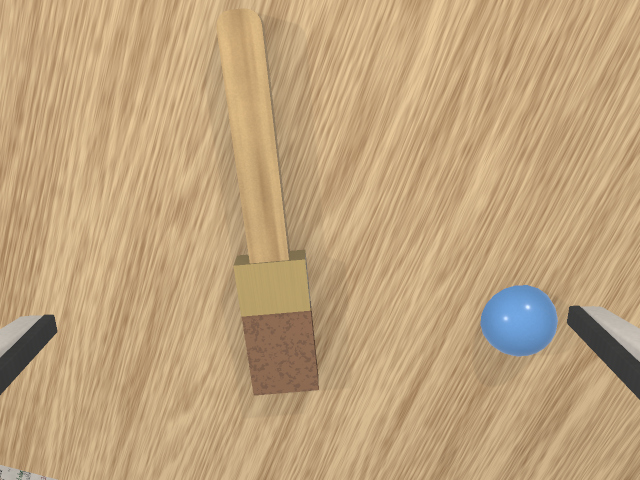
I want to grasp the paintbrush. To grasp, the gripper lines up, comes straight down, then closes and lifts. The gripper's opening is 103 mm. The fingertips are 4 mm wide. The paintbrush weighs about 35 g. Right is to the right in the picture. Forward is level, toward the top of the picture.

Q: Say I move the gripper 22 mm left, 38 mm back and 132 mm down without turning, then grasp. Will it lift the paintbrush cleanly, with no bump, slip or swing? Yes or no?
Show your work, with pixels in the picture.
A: Open fingertips: (152, 260) and (376, 256)
Their height above the table: 10 mm
Way in: clear.
The fingers overlap it by 3 mm from their tips.
Width at the pads: 25 mm
Once gripped, the pads press on it about 5° from head-on.
Weight: about 35 g
Center of mass: (268, 245), 6 mm horizontally from the middle of where it's gripped
The pads can hold that.
Answer: Yes

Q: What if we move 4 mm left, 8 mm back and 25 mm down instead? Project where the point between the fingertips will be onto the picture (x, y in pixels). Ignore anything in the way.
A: (295, 300)

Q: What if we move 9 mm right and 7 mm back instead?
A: (359, 350)

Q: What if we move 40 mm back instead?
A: (314, 474)

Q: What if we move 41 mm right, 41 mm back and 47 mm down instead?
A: (443, 361)
